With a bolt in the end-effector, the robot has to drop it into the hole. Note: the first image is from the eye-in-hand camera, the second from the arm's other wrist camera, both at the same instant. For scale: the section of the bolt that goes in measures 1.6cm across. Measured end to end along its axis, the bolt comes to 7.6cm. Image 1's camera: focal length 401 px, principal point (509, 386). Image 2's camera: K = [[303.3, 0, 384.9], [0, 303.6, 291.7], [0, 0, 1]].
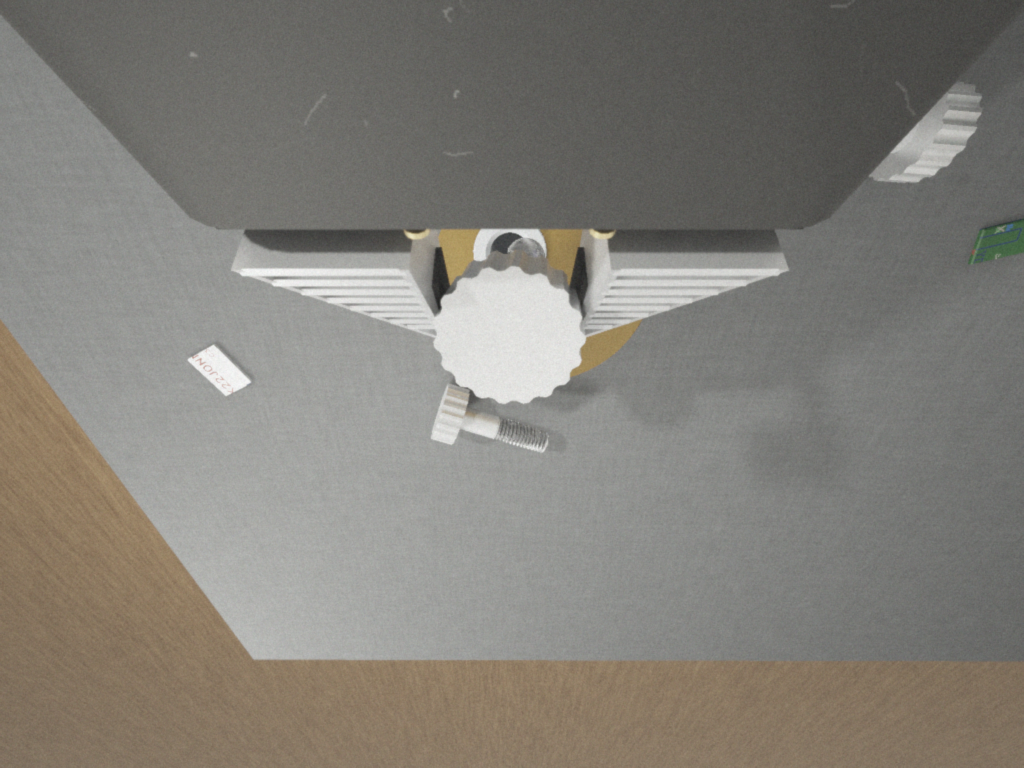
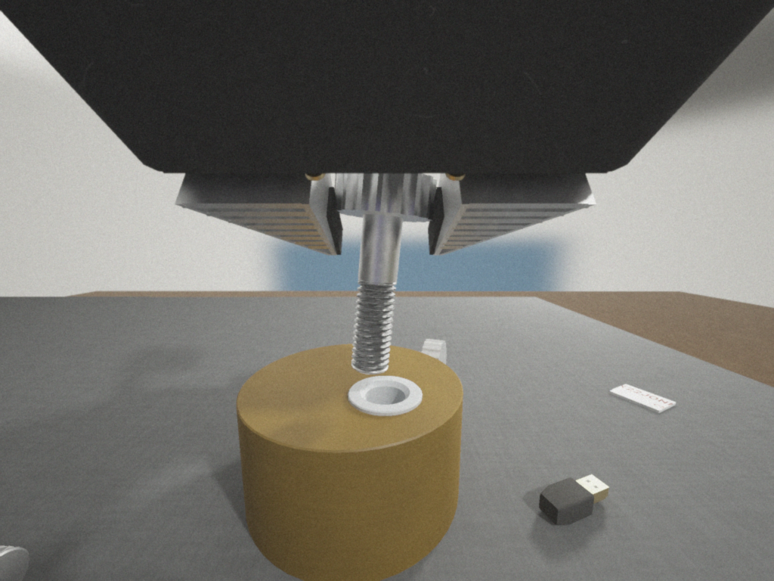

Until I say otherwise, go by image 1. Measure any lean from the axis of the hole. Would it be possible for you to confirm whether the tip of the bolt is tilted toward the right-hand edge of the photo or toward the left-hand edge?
It is tilted toward the right-hand edge.
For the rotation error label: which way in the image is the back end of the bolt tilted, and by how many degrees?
Left, 5°
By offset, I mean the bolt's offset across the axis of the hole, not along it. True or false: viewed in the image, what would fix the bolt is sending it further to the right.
False
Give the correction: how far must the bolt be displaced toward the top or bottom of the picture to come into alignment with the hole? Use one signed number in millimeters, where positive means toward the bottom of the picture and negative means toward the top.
+2.2 mm
